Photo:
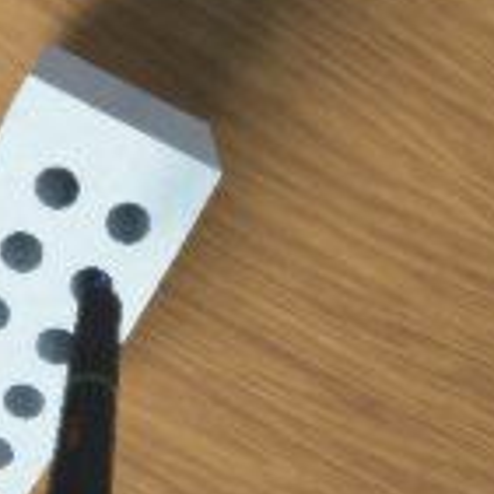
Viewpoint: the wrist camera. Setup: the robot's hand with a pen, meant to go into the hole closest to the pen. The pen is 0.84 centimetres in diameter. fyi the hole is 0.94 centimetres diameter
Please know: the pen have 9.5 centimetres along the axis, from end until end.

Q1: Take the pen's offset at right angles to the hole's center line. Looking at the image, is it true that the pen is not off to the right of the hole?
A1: No
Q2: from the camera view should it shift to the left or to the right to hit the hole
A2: to the left
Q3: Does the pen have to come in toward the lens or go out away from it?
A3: out
